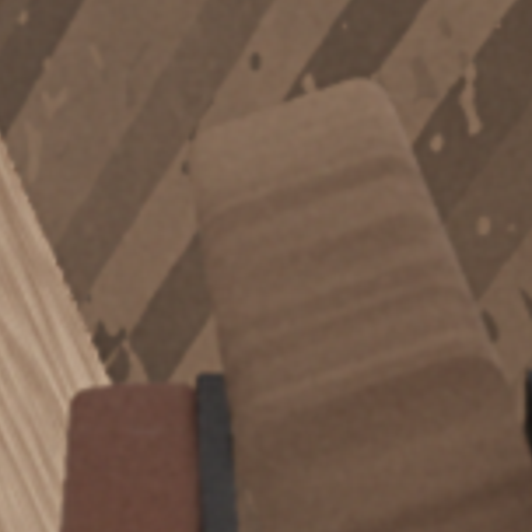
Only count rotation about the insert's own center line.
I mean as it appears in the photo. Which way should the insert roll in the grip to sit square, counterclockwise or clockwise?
Clockwise
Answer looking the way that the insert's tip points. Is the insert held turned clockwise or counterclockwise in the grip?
Counterclockwise
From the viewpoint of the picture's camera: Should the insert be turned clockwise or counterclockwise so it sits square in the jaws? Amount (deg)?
18.7° clockwise
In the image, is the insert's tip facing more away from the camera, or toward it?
Away
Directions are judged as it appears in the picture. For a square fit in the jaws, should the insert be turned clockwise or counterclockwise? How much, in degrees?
18.7° clockwise
